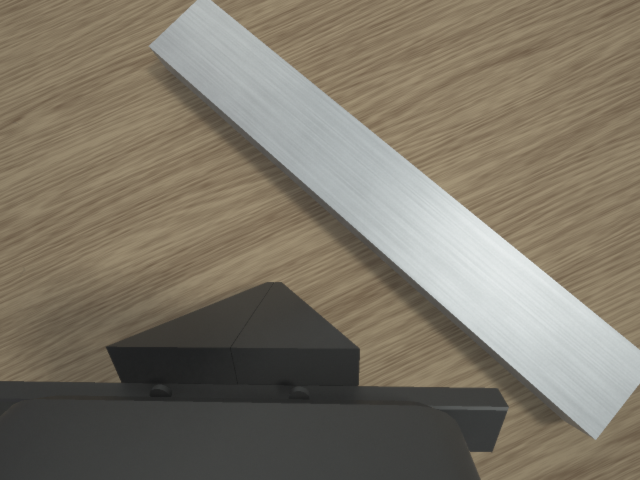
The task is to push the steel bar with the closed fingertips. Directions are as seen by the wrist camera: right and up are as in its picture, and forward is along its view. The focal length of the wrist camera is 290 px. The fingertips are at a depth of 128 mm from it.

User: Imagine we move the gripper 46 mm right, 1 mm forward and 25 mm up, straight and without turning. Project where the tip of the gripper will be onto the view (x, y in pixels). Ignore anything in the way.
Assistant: (380, 236)

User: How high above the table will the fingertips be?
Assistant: 10 mm

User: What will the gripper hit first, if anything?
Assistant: The steel bar
